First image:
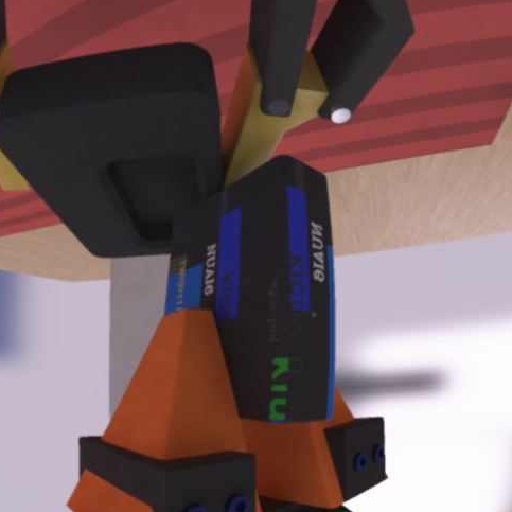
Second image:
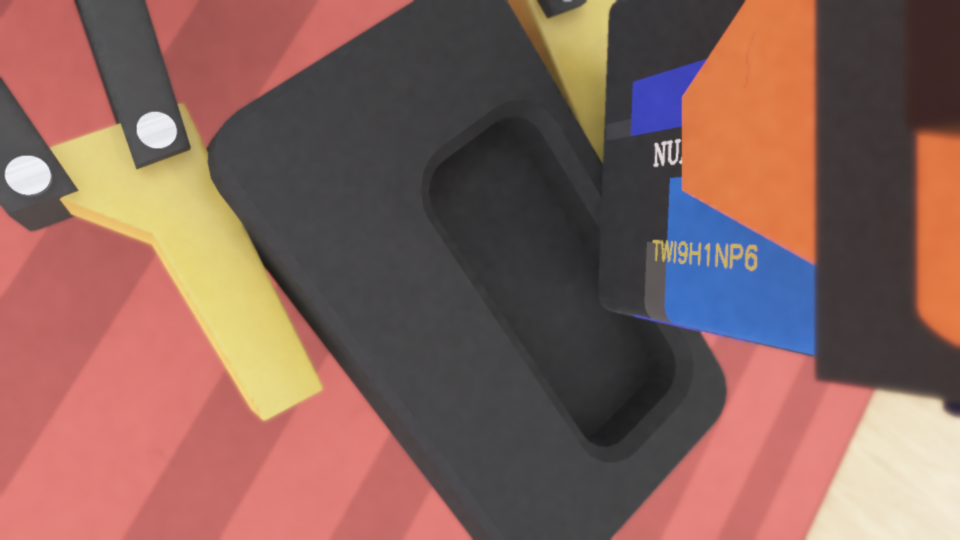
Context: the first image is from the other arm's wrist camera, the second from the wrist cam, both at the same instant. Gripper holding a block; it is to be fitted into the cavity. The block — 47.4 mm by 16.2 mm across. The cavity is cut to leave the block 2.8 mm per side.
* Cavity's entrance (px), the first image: [162, 212]
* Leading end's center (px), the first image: [241, 201]
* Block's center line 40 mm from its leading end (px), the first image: [235, 358]
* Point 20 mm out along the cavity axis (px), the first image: [164, 280]
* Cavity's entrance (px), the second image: [570, 287]
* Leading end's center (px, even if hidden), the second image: [647, 158]
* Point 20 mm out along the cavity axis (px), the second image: [657, 290]
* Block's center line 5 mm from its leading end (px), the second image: [665, 156]
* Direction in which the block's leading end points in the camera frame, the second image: [-0.35, -0.07, 0.93]
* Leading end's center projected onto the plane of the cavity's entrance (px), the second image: [636, 161]
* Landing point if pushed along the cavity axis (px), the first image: [240, 192]
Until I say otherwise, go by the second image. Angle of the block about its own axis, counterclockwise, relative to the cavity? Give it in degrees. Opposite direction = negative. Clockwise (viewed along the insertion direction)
-37
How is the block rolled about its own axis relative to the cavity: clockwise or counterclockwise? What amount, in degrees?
Clockwise, 37 degrees
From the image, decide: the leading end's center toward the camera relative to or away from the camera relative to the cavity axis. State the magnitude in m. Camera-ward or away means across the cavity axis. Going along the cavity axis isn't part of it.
Away, 0.0145 m
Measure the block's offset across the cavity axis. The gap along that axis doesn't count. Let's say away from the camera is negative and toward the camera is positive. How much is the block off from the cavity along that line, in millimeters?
-14.5 mm
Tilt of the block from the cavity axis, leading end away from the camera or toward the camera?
Away
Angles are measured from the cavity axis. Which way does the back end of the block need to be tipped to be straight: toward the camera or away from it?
The back end needs to be tipped away from the camera.
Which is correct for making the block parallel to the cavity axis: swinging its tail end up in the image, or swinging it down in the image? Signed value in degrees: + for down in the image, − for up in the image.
-3
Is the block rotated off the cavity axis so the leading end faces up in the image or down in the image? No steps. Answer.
Up
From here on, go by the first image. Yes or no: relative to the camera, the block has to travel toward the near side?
No
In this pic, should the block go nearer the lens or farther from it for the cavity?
Farther
